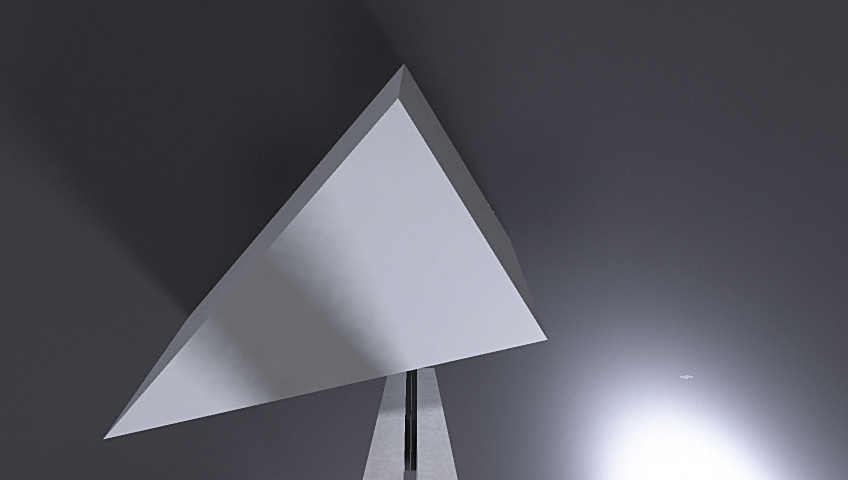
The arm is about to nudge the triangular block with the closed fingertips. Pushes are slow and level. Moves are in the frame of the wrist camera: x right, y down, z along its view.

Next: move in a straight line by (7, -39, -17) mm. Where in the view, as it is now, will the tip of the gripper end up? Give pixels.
(448, 199)

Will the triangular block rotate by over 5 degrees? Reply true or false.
true
